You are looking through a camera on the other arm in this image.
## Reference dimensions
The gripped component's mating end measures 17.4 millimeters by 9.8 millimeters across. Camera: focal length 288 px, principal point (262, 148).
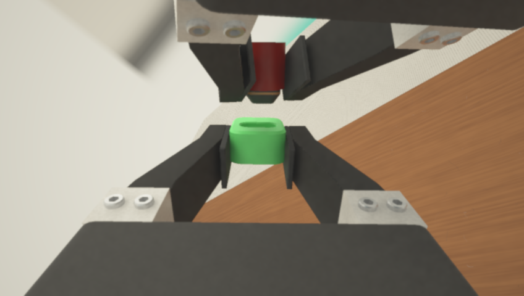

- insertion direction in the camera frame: [-0.02, 0.95, 0.31]
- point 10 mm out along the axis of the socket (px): (258, 104)
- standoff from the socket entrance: 10.7 mm
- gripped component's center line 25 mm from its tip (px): (262, 50)
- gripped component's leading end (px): (262, 102)
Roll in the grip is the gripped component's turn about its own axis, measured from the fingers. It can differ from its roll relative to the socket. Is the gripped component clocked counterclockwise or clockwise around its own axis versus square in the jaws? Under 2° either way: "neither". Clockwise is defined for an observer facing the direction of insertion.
clockwise
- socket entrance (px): (258, 124)
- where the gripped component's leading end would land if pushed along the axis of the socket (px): (262, 123)
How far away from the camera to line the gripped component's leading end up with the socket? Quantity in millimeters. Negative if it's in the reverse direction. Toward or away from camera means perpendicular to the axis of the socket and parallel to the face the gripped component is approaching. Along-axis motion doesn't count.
-2.9
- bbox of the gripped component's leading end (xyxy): [251, 101, 273, 103]
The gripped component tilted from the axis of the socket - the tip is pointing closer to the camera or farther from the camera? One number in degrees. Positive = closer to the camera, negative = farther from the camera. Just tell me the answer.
-2
